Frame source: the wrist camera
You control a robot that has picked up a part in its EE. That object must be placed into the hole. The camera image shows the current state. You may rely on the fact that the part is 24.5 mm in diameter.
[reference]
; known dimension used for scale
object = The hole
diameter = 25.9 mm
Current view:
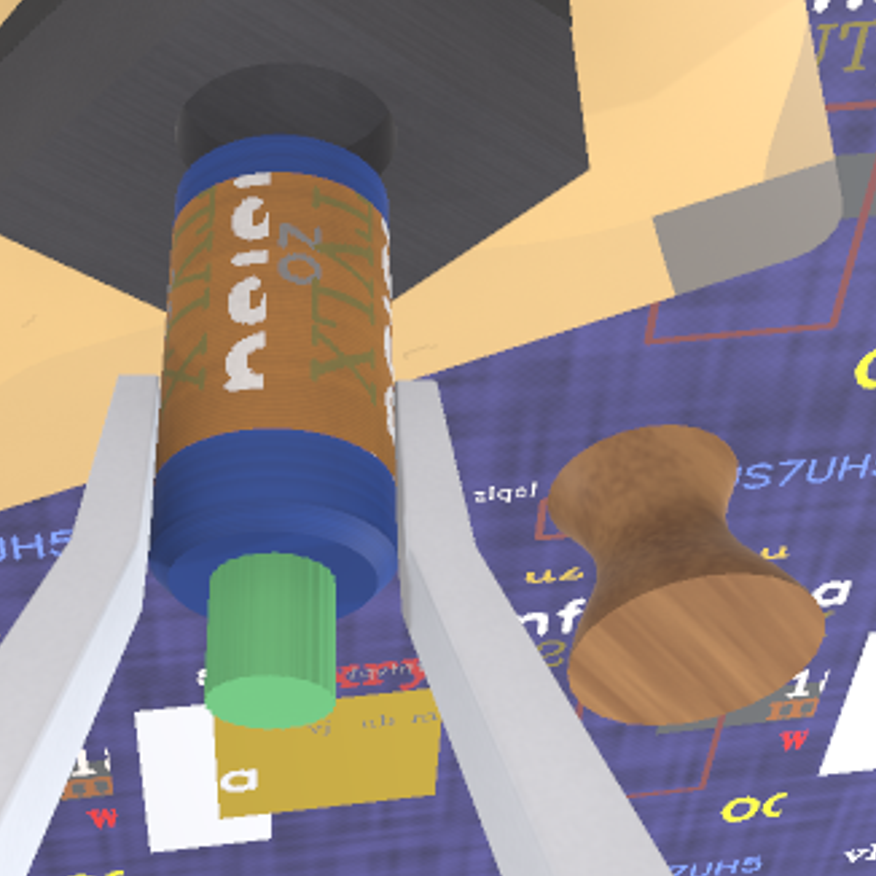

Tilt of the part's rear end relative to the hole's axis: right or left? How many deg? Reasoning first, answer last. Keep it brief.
Leading end at (282, 191)
50 mm back along its center line: (272, 592)
If it were straight, that would be at (272, 592)
The difference has a component of 0.0 px left
At about 10.34 px/mm, that's 0.0 / 10.34 = 0.0 mm
Its rear end leans asin(0.0 / 50) = 0° that way
Answer: 0 degrees
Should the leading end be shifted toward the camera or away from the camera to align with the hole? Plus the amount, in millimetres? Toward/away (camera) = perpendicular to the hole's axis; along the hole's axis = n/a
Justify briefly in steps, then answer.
Leading end at (282, 191), hole at (285, 138)
Gap along the axis ≈ 4.8 mm
Pushed straight in, it lands at (282, 159)
Its miss has a component of 20.7 px away from the camera
Scale that way ≈ 5.53 px/mm
Offset = 20.7 / 5.53 = 3.7 mm
Answer: toward, 3.7 mm
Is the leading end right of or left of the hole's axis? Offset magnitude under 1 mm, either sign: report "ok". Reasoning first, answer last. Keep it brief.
Leading end at (282, 191), hole at (285, 138)
Gap along the axis ≈ 4.8 mm
Pushed straight in, it lands at (282, 159)
Its miss has a component of 2.5 px left
Scale that way ≈ 8.52 px/mm
Offset = 2.5 / 8.52 = 0.3 mm
Answer: ok
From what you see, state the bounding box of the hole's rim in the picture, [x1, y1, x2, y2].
[174, 63, 396, 207]
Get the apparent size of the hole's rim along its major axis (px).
222 px
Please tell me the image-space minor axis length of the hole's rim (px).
144 px
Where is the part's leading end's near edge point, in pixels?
(283, 133)
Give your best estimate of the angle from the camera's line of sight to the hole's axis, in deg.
49 degrees
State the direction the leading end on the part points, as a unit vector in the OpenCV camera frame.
[0.00, -0.74, 0.67]
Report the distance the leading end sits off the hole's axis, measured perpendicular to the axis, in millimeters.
3.8 mm
